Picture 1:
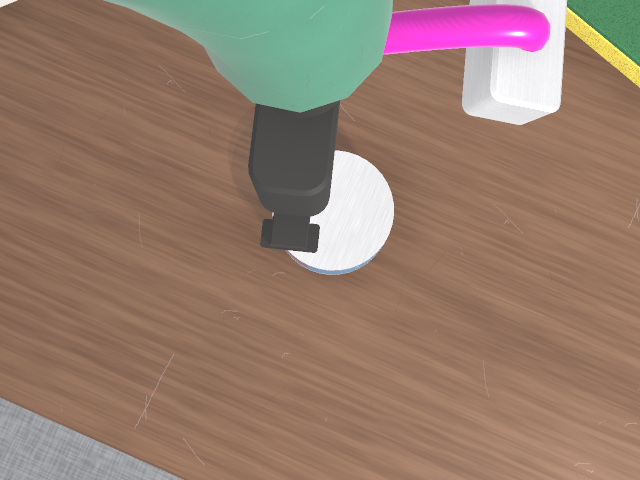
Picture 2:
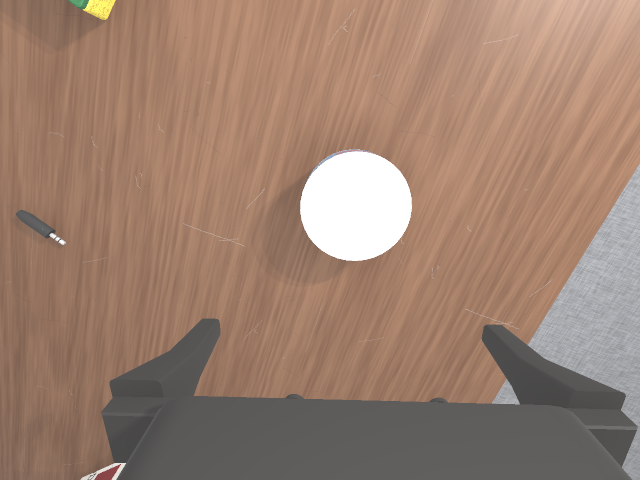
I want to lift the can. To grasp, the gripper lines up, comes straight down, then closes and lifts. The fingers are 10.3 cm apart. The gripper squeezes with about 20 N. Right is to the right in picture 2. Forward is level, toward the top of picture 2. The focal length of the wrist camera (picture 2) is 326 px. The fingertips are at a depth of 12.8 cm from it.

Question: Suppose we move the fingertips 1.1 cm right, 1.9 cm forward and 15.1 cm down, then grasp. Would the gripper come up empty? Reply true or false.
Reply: false

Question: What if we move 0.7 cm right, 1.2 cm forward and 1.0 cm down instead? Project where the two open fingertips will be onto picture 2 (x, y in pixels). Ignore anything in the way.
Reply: [241, 288] and [493, 293]

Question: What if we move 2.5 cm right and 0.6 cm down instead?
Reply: [284, 319] and [539, 325]
